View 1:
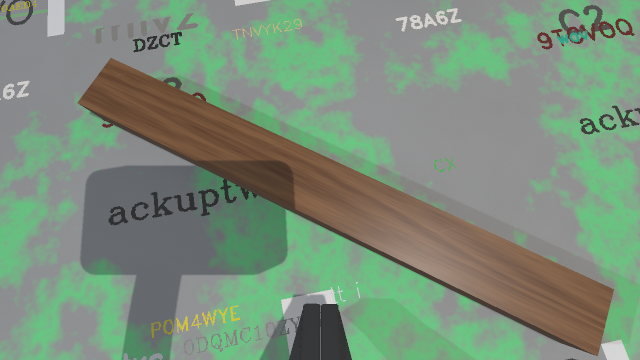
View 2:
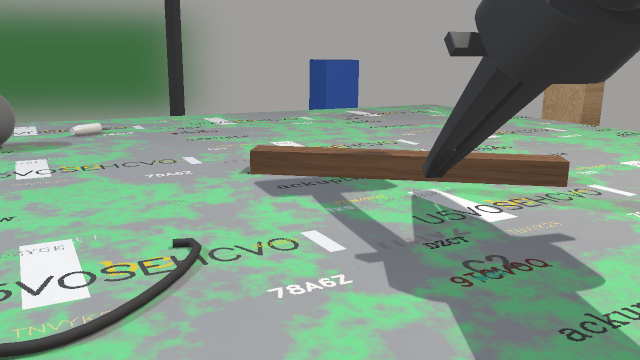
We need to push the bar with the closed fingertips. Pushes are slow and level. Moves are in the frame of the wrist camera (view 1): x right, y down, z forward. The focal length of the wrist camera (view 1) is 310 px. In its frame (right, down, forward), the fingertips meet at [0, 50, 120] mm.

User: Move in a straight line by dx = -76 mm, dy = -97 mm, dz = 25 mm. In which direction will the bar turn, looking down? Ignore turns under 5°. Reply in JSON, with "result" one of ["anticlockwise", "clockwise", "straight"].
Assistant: {"result": "clockwise"}
